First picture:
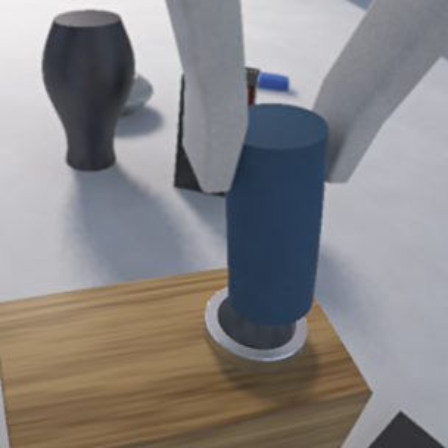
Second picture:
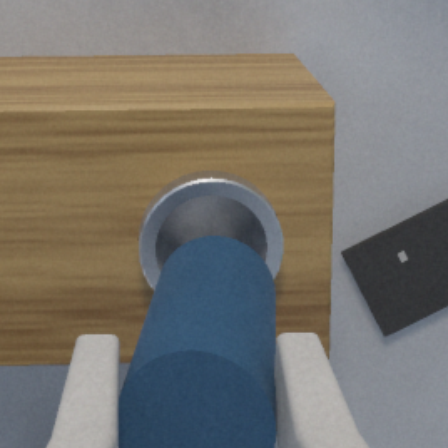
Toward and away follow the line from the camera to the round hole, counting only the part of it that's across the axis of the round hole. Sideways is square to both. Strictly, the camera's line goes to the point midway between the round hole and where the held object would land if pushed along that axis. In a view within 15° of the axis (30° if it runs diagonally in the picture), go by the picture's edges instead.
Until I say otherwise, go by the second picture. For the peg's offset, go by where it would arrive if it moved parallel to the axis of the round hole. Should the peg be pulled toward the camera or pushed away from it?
pulled
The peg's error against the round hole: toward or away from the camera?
Away
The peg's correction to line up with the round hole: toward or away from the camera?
Toward
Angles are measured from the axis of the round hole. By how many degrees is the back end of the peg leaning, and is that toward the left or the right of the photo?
8°, toward the left.
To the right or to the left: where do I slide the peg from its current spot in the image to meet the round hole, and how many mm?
To the right, 0.7 mm
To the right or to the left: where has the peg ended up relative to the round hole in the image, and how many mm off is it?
To the left, 0.7 mm
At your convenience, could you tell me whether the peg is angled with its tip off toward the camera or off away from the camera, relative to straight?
Away
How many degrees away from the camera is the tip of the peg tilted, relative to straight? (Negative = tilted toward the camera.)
5°
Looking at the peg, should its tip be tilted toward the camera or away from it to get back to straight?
toward
